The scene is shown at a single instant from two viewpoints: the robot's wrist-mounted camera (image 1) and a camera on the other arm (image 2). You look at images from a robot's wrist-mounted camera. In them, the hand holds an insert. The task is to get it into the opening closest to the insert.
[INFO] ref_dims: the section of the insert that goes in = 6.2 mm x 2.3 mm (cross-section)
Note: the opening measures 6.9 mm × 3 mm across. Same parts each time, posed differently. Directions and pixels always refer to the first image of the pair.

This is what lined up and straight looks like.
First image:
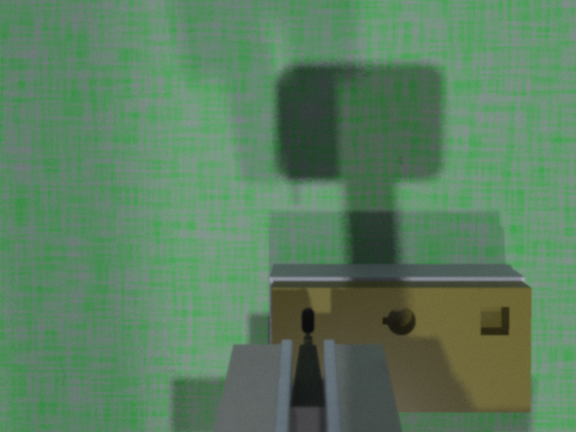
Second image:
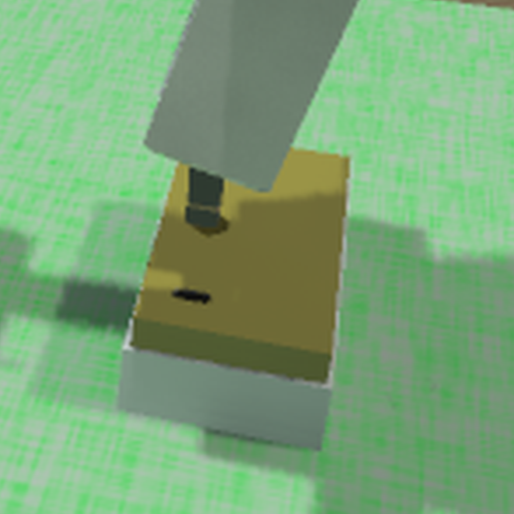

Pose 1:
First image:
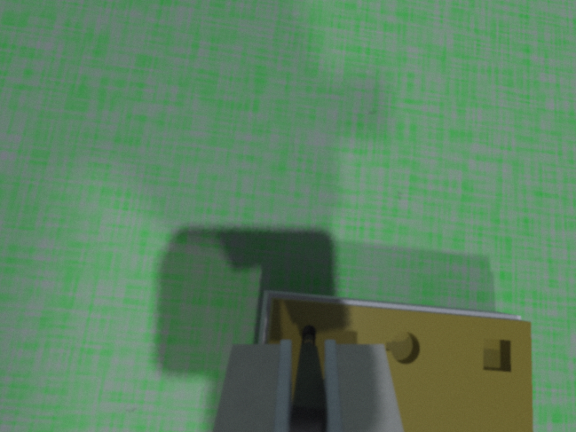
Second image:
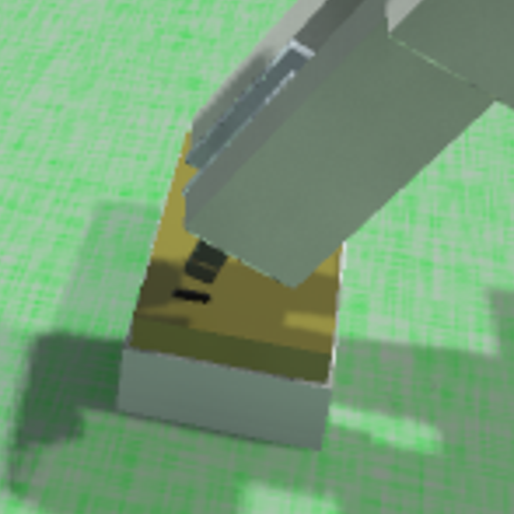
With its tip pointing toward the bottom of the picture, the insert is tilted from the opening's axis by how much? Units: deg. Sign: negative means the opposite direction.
-15.0

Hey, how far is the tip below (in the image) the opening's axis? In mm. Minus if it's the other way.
1

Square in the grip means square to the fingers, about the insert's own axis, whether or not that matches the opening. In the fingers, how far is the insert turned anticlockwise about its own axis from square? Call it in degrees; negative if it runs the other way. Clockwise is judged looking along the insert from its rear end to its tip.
-6.4
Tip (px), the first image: (307, 345)
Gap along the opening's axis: 5 mm

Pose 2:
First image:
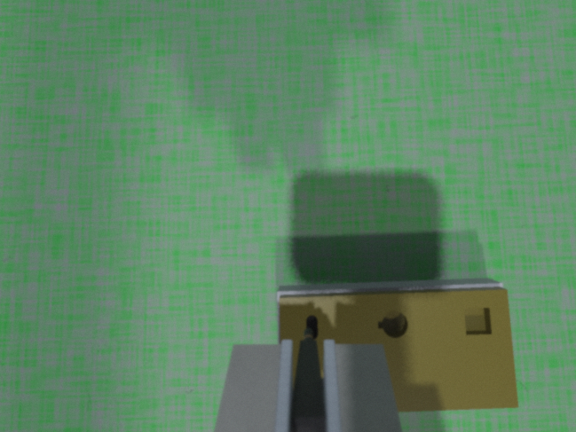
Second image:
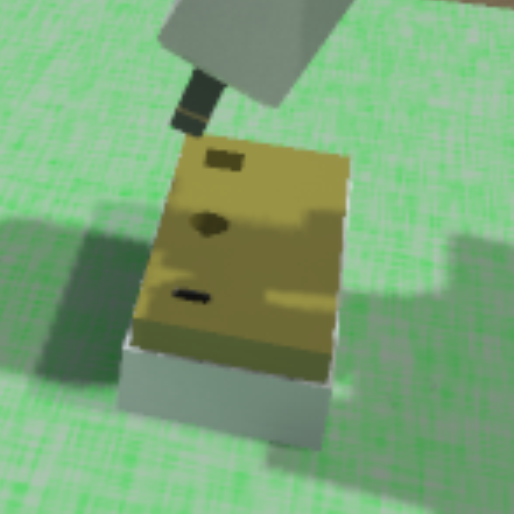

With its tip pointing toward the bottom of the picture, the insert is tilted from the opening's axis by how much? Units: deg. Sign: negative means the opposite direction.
-15.4

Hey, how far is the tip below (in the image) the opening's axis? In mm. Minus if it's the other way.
-5

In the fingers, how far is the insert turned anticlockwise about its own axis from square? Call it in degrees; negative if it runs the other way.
0.5
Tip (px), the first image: (308, 338)
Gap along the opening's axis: 35 mm
